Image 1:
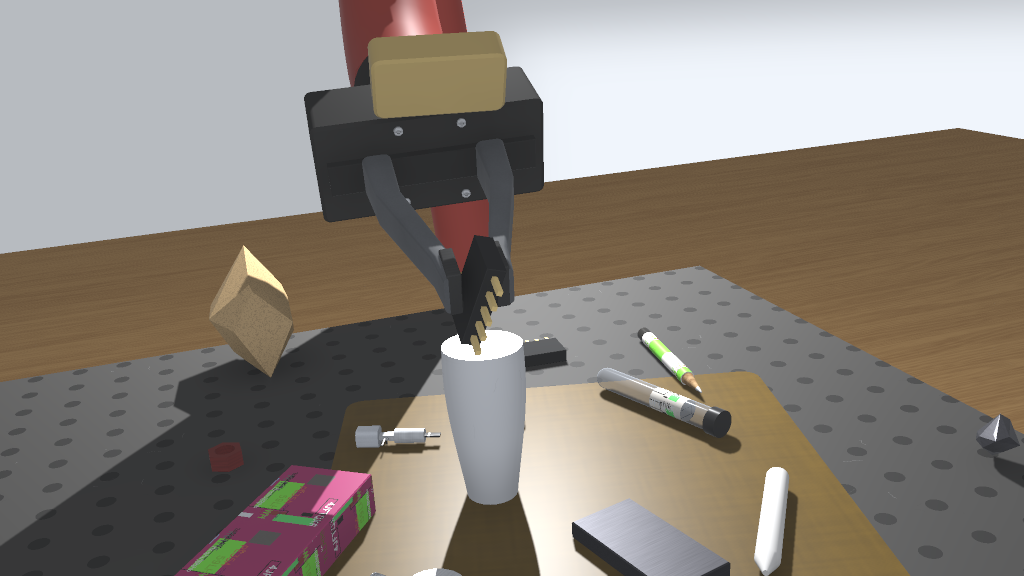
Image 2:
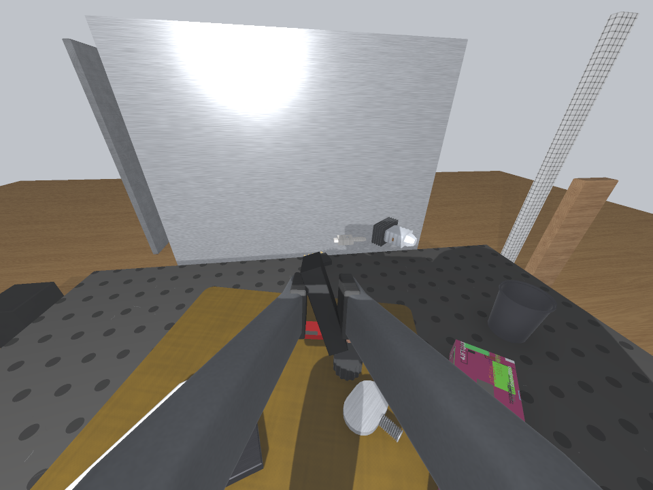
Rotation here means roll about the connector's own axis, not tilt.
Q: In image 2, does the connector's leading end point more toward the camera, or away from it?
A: Away
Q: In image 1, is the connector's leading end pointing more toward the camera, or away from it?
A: Toward
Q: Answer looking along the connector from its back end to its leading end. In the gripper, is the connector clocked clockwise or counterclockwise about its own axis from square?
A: Counterclockwise
